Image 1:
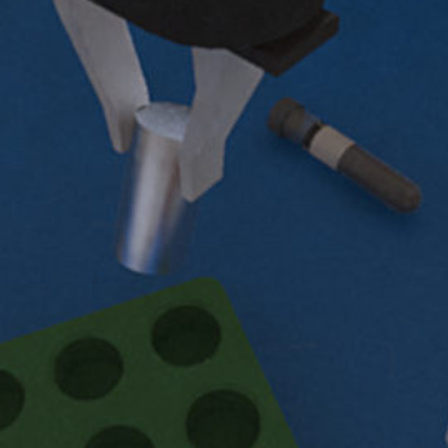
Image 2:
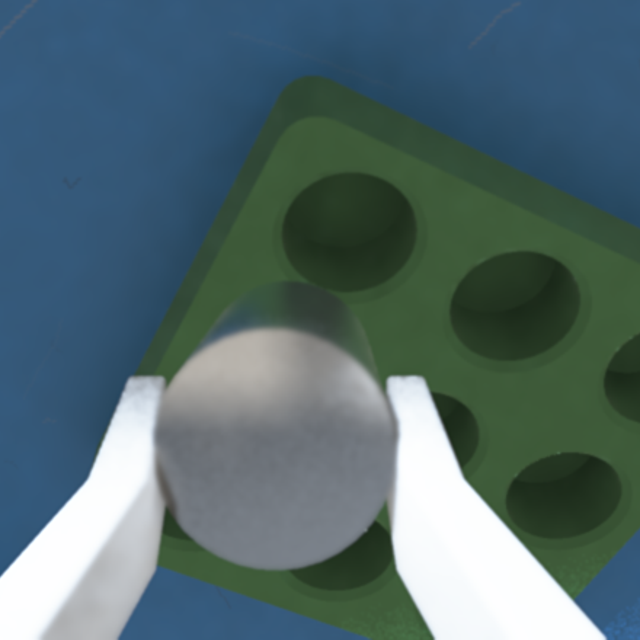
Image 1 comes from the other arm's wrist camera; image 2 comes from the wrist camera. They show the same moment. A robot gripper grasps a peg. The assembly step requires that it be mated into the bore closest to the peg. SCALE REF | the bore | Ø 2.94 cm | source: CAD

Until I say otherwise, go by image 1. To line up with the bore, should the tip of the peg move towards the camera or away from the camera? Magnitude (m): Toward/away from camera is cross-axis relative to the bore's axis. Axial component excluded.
towards, 0.010 m
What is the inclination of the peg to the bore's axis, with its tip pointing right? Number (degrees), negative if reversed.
-17
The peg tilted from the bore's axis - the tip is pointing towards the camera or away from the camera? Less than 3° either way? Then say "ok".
towards
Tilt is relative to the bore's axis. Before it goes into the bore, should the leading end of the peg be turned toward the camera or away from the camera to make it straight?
away
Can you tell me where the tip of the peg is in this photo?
(149, 251)
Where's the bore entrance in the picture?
(185, 332)
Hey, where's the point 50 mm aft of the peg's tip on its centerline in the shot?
(175, 130)
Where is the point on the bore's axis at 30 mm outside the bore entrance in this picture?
(180, 292)
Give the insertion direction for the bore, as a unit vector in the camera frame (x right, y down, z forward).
[0.03, 0.58, 0.82]
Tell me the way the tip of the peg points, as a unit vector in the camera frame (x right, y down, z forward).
[-0.22, 0.80, 0.55]
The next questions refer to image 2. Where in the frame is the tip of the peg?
(288, 363)
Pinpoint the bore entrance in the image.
(349, 238)
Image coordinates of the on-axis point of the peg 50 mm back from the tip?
(274, 442)
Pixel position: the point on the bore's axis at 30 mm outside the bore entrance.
(360, 314)
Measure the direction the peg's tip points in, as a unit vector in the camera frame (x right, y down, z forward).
[0.05, -0.07, 1.00]
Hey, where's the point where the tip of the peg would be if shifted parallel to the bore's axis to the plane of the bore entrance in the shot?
(285, 242)
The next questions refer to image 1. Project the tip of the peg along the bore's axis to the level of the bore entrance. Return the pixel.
(160, 314)
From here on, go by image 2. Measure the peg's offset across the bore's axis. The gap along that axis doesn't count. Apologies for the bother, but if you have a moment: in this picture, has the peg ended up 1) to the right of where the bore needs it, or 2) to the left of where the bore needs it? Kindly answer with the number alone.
2
